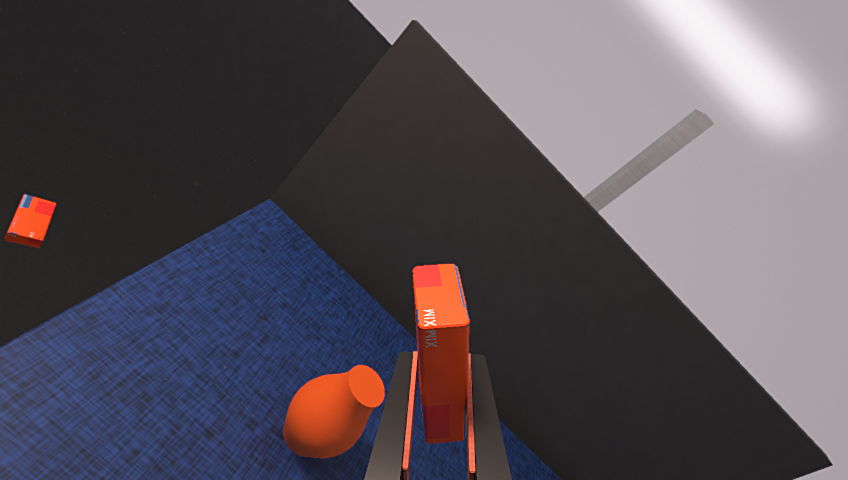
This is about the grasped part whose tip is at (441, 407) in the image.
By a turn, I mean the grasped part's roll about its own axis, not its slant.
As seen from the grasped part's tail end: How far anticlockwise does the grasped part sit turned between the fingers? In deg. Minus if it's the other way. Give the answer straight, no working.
7
